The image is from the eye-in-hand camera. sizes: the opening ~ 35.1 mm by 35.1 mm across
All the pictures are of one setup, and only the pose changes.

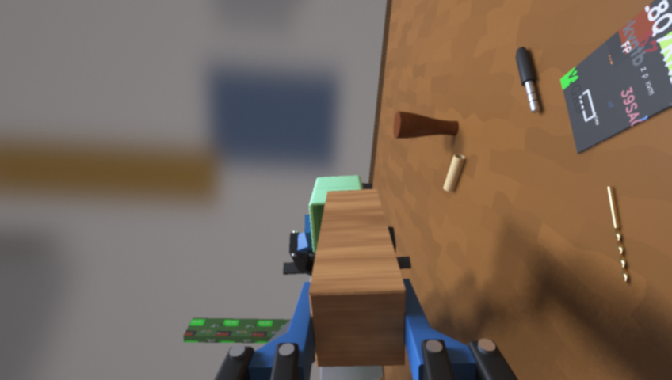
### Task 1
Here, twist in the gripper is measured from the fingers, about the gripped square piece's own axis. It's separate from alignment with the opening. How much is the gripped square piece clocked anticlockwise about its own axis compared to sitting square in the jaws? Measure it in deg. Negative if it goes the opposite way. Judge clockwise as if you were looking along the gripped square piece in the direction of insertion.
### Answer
0
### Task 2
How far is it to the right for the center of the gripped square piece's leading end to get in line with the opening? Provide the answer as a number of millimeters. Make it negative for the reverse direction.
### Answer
-10.1
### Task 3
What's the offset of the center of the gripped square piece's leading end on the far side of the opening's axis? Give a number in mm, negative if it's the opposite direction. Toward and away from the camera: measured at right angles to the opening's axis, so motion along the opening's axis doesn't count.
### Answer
-11.8
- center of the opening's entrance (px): (338, 227)
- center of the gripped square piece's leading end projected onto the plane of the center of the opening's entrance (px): (352, 212)
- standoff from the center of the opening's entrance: 0.6 mm

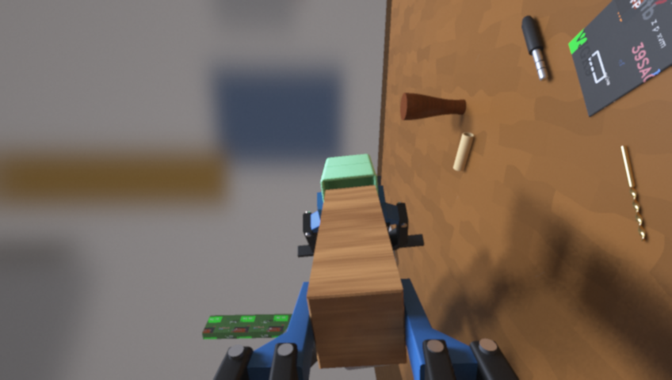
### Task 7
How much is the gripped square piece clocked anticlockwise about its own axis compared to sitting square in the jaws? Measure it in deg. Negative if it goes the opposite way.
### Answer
3
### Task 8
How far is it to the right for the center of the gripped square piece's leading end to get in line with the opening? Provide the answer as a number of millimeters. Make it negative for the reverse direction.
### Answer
-0.9
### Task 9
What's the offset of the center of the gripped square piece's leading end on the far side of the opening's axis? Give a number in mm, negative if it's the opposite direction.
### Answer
2.0
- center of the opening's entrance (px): (351, 202)
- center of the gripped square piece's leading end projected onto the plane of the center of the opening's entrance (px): (352, 205)
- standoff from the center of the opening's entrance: 8.8 mm

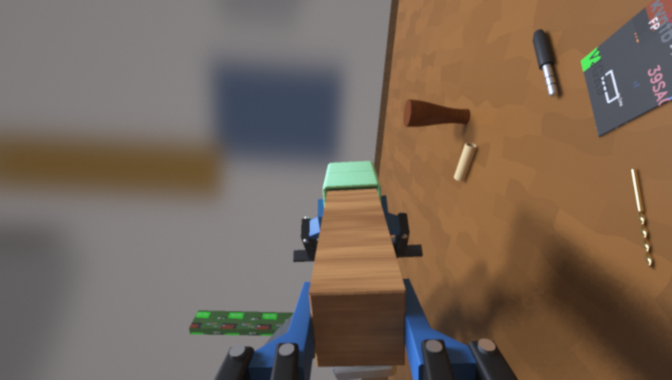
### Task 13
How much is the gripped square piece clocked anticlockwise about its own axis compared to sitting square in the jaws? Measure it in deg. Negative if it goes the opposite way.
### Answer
0
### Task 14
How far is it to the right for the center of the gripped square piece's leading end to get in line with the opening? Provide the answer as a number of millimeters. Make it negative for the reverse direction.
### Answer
0.0
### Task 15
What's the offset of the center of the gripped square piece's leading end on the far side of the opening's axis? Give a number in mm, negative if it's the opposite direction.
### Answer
0.0
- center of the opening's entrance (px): (352, 211)
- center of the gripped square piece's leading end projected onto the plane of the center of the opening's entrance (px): (352, 211)
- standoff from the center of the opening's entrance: 0.8 mm

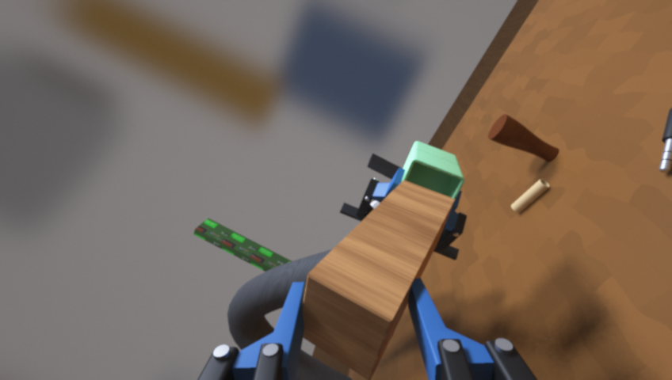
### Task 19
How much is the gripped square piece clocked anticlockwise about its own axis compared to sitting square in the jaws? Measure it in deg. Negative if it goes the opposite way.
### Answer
-15
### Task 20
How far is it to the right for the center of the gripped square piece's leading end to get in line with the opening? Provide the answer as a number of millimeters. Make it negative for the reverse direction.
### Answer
4.3
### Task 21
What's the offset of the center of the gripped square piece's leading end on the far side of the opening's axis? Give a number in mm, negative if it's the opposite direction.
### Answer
2.0
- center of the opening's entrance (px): (427, 192)
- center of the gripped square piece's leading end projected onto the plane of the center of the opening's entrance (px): (421, 194)
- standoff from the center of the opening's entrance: 31.2 mm
